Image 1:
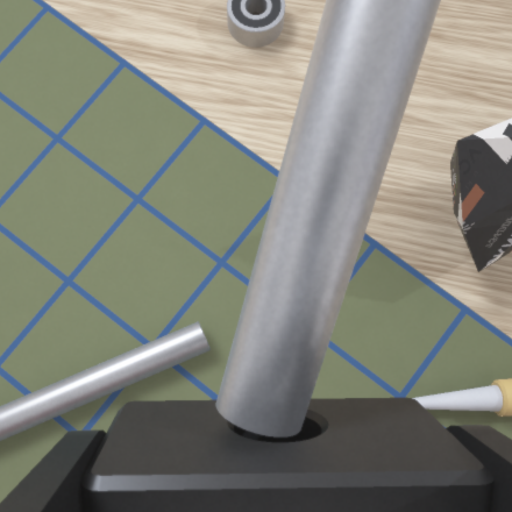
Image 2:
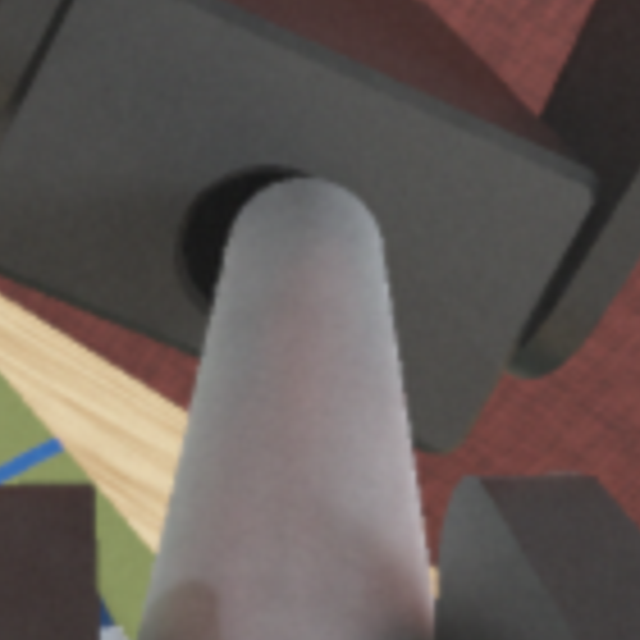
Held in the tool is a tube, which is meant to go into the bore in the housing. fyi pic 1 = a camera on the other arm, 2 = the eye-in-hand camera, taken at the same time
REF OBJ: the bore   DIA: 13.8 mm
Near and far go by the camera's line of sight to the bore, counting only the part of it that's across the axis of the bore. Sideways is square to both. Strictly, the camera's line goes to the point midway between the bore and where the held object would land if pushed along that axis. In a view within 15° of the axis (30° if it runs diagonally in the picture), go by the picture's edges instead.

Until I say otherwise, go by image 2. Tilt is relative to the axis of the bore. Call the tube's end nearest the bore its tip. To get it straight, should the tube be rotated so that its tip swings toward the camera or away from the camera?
Toward the camera

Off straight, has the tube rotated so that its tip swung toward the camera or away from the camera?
Away from the camera

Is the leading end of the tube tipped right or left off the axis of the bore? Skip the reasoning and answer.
right

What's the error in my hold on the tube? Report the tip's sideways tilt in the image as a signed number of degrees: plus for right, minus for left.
6°

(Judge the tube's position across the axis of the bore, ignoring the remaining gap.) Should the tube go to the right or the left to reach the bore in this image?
The left

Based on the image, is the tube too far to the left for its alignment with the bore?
No
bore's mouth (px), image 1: (277, 422)
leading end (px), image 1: (258, 414)
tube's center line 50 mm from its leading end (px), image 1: (363, 65)
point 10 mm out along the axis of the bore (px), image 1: (278, 360)
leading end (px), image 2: (304, 254)
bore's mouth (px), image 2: (262, 249)
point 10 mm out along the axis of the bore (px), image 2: (282, 292)
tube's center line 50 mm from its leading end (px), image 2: (298, 402)
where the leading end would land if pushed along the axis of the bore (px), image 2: (300, 246)
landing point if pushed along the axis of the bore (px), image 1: (258, 426)

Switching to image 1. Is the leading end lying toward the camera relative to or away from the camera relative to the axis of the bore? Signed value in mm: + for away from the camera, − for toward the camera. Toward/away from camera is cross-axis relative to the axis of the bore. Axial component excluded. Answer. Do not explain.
-2
